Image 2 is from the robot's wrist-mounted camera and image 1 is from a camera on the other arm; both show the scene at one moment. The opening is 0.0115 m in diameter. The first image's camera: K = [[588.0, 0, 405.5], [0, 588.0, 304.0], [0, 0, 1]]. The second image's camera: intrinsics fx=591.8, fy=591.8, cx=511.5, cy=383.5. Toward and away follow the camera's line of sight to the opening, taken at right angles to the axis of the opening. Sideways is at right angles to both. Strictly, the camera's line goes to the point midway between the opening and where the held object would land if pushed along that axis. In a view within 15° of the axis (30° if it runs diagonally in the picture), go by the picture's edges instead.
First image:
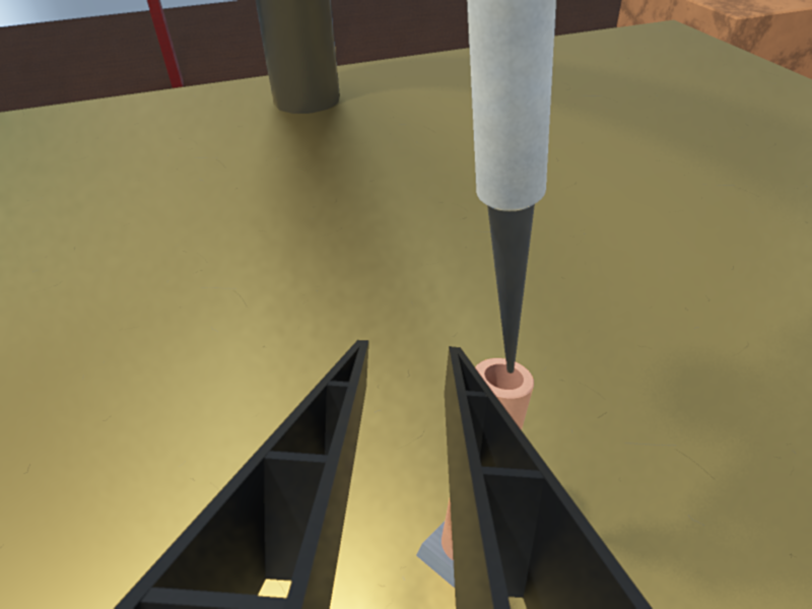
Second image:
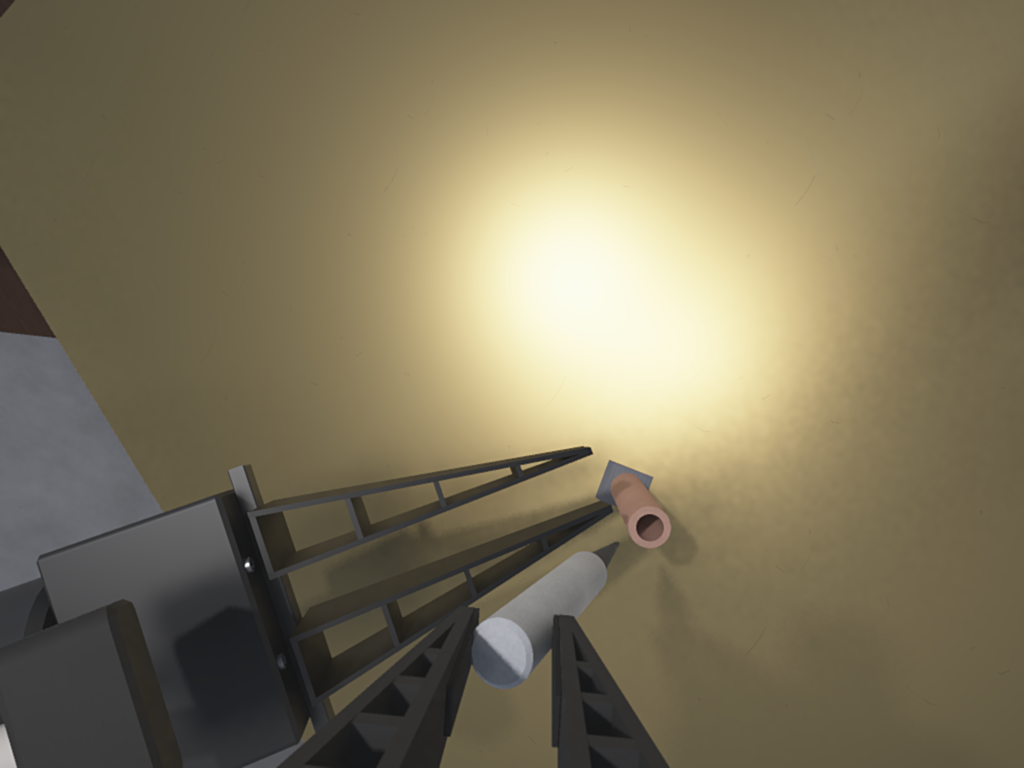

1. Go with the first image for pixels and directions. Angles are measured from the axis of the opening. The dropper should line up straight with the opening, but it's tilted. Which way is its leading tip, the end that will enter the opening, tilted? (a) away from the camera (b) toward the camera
a
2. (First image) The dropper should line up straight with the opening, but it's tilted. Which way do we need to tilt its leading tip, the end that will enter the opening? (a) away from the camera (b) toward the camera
b
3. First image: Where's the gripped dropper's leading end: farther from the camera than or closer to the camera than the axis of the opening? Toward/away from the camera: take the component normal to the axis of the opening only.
closer
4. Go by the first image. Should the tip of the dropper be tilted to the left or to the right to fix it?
The tip should be tilted to the left.
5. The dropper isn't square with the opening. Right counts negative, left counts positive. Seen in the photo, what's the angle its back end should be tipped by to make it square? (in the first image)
-8.1°
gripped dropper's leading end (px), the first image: x=510, y=370
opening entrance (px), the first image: x=503, y=376
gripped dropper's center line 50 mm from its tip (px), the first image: x=510, y=213
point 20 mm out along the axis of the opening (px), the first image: x=517, y=320
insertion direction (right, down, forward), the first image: [-0.09, 0.83, 0.55]
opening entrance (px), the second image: x=649, y=527
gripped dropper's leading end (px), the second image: x=617, y=543
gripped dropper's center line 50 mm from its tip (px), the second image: x=589, y=569
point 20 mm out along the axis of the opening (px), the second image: x=658, y=541
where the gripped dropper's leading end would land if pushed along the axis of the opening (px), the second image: x=613, y=533
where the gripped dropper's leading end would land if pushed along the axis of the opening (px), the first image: x=500, y=411
